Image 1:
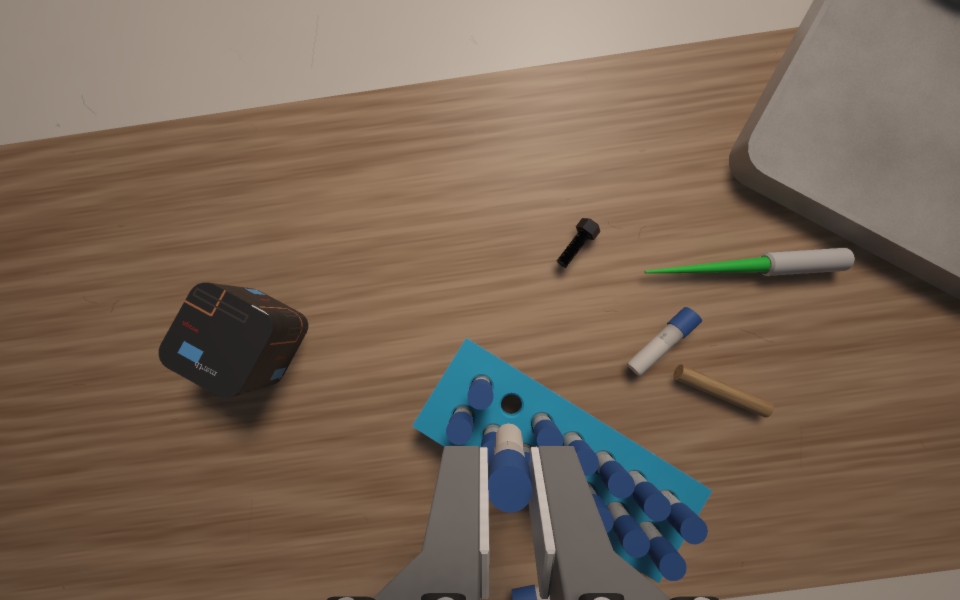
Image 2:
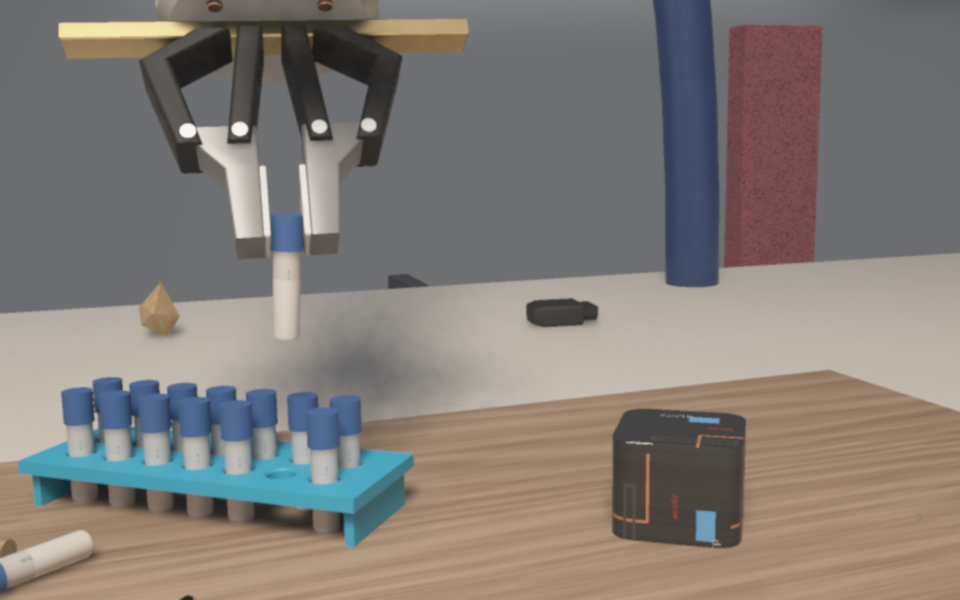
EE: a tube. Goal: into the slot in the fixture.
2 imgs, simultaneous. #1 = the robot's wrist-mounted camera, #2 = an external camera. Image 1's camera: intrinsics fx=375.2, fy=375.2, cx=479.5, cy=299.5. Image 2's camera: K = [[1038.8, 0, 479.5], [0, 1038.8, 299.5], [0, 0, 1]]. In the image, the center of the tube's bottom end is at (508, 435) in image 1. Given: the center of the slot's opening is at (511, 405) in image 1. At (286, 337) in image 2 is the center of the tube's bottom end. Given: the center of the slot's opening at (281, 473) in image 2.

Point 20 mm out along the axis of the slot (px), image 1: (514, 417)
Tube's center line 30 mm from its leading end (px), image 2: (287, 239)
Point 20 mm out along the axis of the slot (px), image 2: (278, 410)
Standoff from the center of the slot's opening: 42.8 mm
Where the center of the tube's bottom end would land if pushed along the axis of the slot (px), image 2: (292, 472)
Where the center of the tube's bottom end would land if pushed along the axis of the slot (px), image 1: (503, 405)

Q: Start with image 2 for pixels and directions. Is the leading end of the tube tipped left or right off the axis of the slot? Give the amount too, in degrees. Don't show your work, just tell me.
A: Left, 3 degrees

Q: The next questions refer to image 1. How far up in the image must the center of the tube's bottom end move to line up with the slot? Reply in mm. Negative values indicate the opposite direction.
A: -0.1
